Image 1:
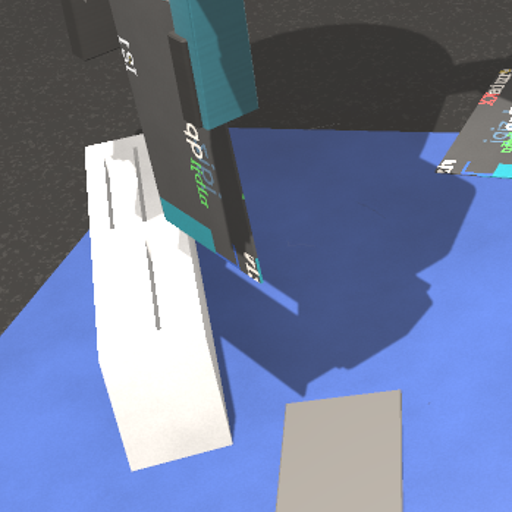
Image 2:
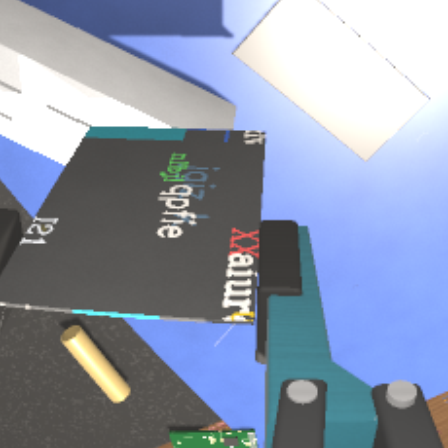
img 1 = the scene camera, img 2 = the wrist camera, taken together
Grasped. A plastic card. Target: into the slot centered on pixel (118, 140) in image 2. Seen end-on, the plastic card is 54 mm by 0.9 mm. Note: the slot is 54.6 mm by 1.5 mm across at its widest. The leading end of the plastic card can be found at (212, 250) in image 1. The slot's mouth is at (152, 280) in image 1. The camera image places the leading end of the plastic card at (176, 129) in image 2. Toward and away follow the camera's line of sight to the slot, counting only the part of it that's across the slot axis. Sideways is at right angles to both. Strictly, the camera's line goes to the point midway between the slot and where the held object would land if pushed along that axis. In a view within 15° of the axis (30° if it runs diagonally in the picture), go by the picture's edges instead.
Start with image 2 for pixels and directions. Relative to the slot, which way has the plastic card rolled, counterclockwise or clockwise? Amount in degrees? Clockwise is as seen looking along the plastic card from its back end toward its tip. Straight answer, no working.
Counterclockwise, 26 deg
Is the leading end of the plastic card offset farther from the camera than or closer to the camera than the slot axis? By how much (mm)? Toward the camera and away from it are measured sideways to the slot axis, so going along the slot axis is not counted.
Closer, 19.9 mm
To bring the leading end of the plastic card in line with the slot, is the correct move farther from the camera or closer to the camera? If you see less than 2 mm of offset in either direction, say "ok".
Farther
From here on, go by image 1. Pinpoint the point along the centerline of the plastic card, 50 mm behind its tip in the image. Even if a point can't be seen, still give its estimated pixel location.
(177, 105)
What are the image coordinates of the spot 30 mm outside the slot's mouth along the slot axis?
(130, 199)
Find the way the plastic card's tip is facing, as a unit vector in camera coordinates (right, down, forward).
[0.13, 0.88, 0.46]
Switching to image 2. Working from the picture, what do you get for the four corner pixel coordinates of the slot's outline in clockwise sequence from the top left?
(48, 104), (189, 172), (187, 175), (47, 108)
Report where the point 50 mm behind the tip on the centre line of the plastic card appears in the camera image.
(146, 216)
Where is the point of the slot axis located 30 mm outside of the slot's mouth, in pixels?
(95, 183)
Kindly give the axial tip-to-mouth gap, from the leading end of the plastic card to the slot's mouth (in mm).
14.8 mm
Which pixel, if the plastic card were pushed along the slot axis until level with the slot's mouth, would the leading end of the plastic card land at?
(183, 110)
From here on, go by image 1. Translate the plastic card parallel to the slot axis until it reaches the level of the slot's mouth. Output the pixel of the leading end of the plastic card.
(222, 290)
